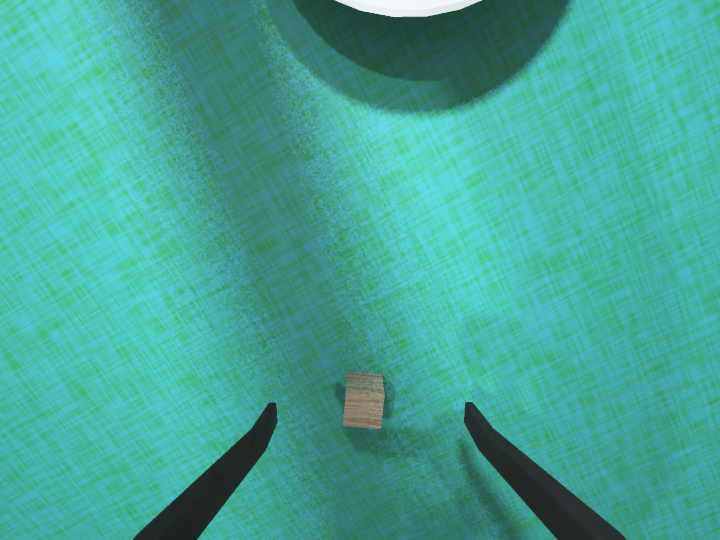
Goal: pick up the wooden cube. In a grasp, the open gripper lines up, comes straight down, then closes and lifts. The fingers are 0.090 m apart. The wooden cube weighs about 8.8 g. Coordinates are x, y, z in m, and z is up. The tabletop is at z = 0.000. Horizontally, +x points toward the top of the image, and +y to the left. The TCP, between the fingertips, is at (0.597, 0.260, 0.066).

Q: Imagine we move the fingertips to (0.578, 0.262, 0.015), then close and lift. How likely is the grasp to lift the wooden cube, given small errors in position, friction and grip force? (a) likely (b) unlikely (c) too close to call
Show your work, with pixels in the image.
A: Open fingertips: (296, 389) and (432, 389)
Their height above the table: 0.015 m
Way in: clear.
The fingers overlap it by 0.010 m from their tips.
Width at the pads: 0.024 m
Once gripped, the pads press on it head-on.
Weight: about 8.8 g
Center of mass: (363, 398), 0.009 m horizontally from the middle of where it's gripped
The pads can hold that.
Answer: a

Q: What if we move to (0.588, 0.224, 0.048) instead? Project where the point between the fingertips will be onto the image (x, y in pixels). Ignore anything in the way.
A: (435, 406)

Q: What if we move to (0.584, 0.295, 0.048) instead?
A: (305, 414)

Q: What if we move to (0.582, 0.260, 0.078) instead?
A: (371, 462)

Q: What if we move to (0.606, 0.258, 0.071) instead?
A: (375, 403)
